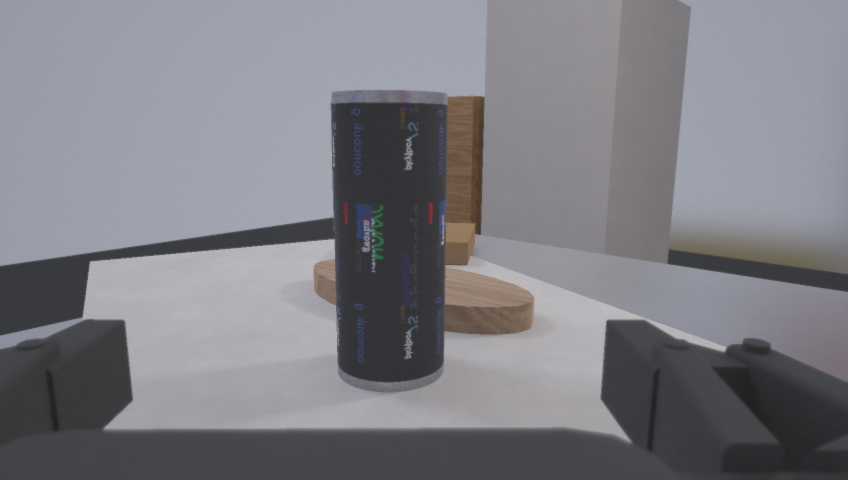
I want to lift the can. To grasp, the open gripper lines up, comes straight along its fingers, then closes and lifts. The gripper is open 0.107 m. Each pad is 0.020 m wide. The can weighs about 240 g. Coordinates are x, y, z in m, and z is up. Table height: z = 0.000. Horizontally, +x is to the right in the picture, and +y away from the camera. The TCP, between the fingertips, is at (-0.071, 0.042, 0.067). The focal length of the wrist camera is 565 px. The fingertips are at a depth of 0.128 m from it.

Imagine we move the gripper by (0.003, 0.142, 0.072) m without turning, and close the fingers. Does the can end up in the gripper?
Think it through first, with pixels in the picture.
Open fingertips: (284, 81) and (523, 83)
Their height above the table: 0.139 m
Way in: clear.
The fingers overlap it by 0.022 m from their tips.
Width at the pads: 0.051 m
Once gripped, the pads press on it about 10° from head-on.
Weight: about 240 g
Center of mass: (390, 237)
The pads can hold that.
Answer: Yes.

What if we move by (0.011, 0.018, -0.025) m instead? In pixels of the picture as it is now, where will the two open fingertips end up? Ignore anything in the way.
(213, 424) and (616, 422)

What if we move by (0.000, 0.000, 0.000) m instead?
(129, 360) and (603, 359)

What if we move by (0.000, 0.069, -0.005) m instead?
(232, 293) and (540, 294)

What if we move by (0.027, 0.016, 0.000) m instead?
(269, 336) and (690, 336)
